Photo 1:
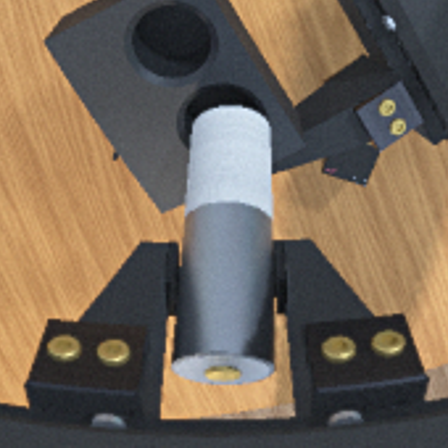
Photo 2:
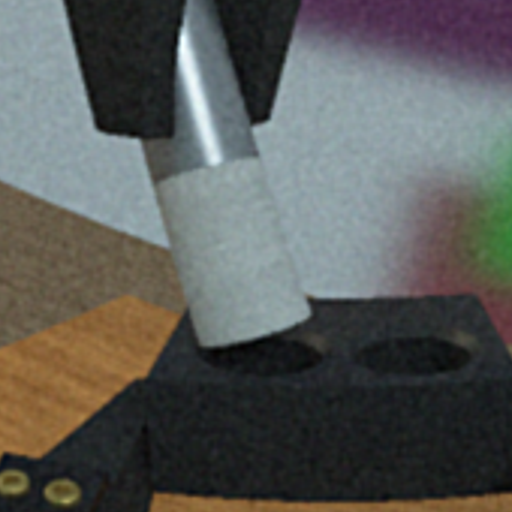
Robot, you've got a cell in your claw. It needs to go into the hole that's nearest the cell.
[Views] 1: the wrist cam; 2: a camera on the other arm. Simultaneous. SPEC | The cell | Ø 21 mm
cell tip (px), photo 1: (231, 130)
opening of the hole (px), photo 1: (222, 124)
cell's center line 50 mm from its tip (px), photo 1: (225, 291)
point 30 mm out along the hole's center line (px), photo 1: (222, 178)
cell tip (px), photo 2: (256, 331)
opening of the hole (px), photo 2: (264, 348)
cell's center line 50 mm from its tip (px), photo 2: (180, 79)
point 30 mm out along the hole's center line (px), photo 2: (261, 196)
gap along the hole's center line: 4 mm
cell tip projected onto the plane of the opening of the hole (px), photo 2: (257, 352)
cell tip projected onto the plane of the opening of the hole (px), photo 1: (230, 123)

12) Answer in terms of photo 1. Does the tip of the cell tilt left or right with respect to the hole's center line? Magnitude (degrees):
right, 2°

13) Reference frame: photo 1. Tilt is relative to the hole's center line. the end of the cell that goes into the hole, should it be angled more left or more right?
left

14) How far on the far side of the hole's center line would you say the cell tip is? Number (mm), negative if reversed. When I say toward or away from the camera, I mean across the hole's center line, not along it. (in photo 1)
0

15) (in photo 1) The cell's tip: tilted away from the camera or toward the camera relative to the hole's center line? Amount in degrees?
toward, 22°

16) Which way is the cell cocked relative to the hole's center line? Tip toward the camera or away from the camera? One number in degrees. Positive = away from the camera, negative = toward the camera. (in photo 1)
-22

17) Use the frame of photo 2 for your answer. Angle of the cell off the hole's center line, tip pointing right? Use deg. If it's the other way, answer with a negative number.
17

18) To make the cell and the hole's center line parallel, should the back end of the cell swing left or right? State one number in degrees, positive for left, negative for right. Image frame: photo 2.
-17
